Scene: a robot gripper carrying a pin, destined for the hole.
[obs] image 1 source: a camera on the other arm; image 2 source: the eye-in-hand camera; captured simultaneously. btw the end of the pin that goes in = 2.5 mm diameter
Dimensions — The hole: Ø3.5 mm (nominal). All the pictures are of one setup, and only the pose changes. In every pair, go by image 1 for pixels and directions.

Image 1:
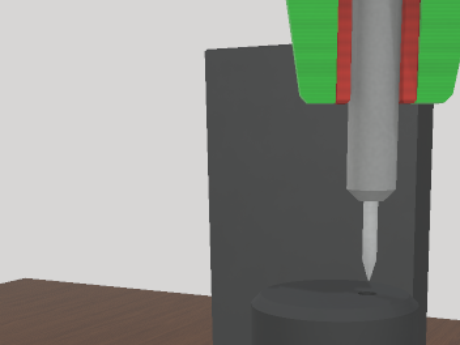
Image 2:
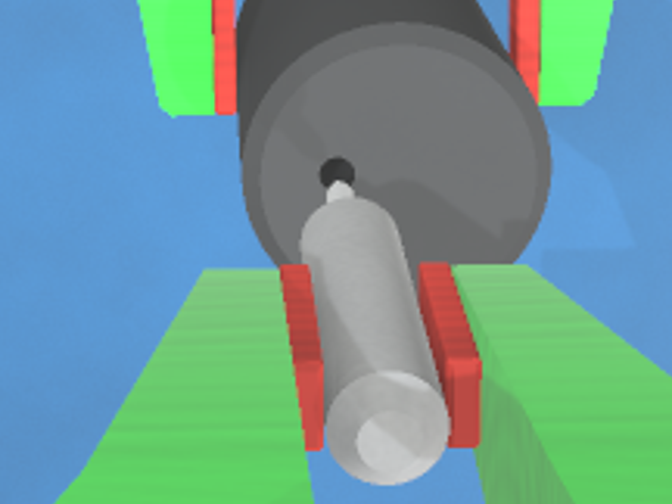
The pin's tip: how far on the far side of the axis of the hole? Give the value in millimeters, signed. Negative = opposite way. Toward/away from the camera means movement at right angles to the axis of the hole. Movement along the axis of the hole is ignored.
-0.1
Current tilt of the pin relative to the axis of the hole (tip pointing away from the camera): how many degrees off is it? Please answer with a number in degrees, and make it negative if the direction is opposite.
0
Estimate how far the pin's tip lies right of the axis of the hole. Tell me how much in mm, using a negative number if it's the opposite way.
0.1
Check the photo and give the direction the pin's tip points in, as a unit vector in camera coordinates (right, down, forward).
[0.00, 0.98, 0.22]

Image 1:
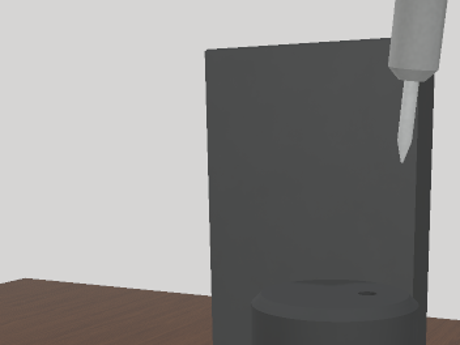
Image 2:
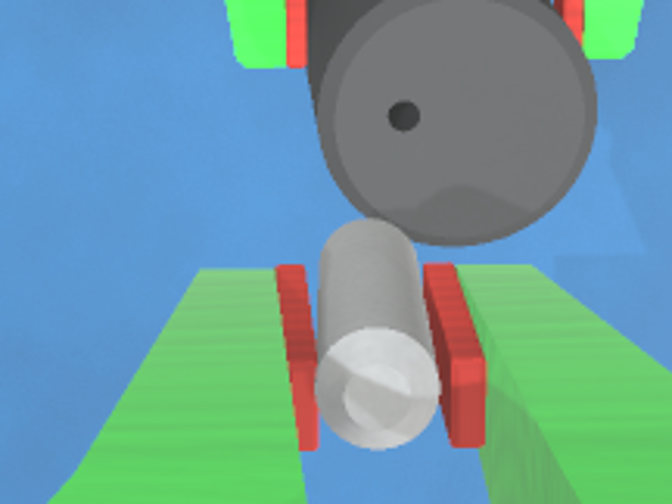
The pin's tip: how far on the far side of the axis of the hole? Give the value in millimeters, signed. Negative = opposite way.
4.5
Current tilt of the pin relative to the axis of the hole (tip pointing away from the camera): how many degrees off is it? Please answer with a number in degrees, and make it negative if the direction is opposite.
8
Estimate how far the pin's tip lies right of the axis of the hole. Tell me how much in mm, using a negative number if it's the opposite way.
5.4
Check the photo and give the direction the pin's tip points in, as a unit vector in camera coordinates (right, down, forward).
[-0.06, 0.93, 0.35]

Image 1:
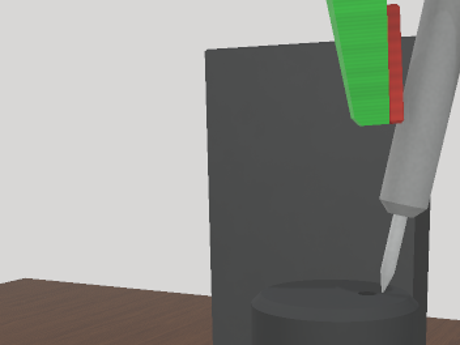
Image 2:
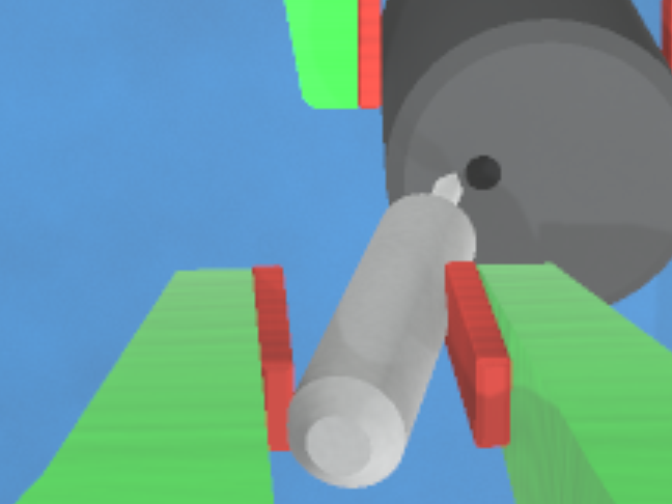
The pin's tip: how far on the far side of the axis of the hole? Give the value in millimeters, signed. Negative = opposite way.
0.4
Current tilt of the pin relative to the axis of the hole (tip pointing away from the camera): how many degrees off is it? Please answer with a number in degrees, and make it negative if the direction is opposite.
-3
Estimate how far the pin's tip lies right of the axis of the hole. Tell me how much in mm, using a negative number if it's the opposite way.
2.7
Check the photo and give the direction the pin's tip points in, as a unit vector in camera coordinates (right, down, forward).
[-0.20, 0.96, 0.20]
